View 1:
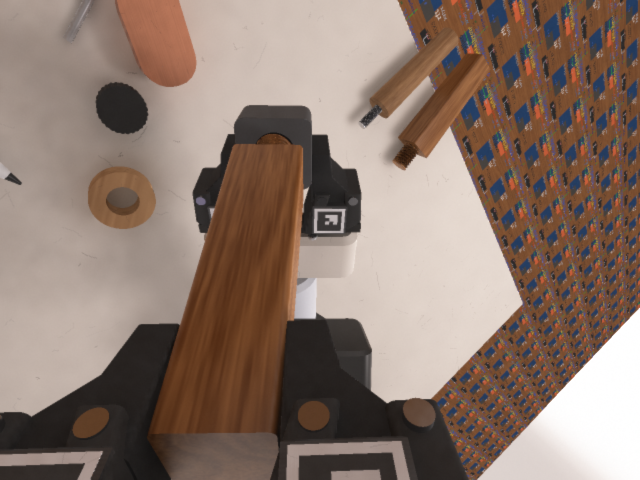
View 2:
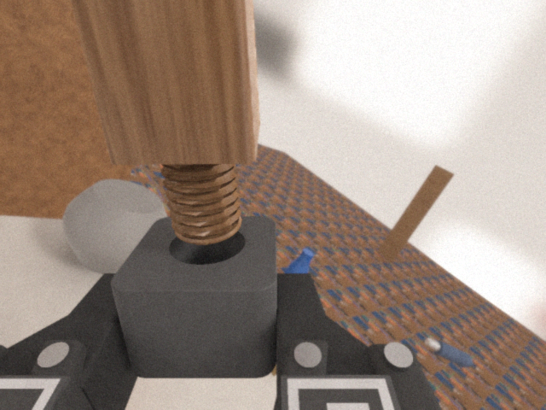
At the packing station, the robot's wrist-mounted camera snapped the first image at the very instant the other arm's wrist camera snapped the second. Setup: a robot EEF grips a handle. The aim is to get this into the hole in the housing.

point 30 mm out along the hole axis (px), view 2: (195, 108)

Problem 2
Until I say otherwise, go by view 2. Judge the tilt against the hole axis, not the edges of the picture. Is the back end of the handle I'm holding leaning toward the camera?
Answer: Yes.

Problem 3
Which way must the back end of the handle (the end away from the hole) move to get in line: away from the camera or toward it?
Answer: Away from the camera

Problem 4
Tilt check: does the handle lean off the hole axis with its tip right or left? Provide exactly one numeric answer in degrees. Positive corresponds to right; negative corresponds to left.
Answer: 2

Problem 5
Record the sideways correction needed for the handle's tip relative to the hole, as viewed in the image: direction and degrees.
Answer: Left, 2°
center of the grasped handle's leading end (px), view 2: (208, 225)
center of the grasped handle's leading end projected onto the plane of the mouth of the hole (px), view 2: (209, 239)

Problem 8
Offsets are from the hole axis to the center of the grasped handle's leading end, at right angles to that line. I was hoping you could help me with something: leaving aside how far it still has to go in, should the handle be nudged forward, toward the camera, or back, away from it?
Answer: forward

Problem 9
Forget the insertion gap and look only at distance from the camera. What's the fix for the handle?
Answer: Move it toward the camera.
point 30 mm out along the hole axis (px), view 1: (268, 180)
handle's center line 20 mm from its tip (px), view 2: (196, 143)
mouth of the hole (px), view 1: (274, 152)
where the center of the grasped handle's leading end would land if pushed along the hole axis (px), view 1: (274, 148)
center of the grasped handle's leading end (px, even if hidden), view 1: (274, 151)
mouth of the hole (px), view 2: (207, 243)

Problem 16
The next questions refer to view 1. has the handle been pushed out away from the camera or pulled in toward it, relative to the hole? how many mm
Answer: pulled in toward the camera, 2 mm
